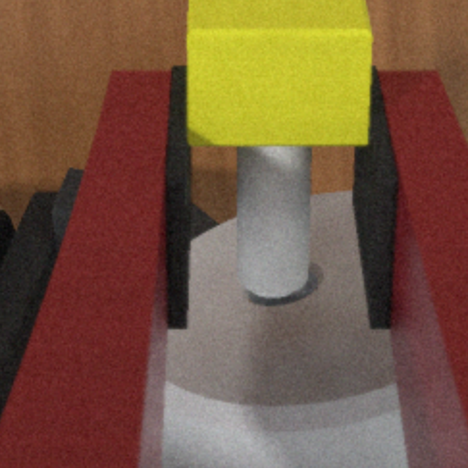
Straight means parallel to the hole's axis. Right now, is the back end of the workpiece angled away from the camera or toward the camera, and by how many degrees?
Toward the camera, 1.9 degrees
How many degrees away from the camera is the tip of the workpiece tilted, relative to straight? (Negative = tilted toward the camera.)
1.9°
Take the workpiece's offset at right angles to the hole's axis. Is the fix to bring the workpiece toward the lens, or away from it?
Away from the lens, 10 mm.
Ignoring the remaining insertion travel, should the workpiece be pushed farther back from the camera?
Yes.
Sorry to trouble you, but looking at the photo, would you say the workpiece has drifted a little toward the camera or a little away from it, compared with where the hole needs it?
toward
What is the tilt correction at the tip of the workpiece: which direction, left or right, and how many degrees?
Right, 11.5°
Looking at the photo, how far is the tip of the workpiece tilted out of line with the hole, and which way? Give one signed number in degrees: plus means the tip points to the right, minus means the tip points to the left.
-11.5°
